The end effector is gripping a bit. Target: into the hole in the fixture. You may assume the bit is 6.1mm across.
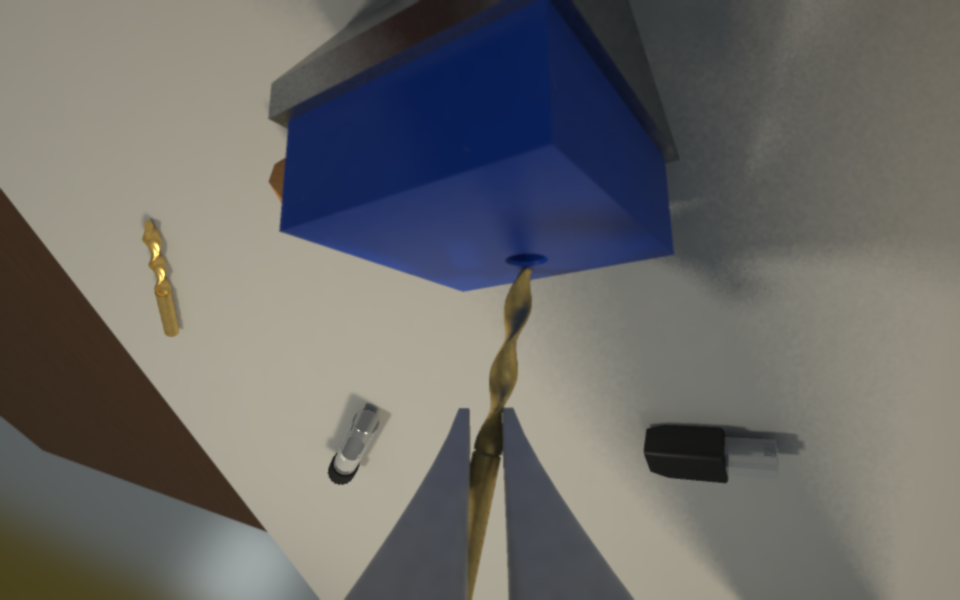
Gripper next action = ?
Tilt the bit's rear end 13.0° right, pivoting on its leading end. Shift the bit 7.1 mm towards the camera. Then push it straight in.
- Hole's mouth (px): (526, 260)
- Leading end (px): (525, 271)
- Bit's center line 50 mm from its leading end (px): (476, 504)
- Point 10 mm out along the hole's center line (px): (527, 306)
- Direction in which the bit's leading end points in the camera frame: [0.21, -0.96, 0.19]
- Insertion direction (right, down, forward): [-0.01, -0.97, 0.23]
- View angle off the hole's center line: 72.9°
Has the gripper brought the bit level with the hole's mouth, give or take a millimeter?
Yes
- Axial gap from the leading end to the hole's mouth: 0.5 mm
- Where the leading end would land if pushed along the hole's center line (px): (525, 269)
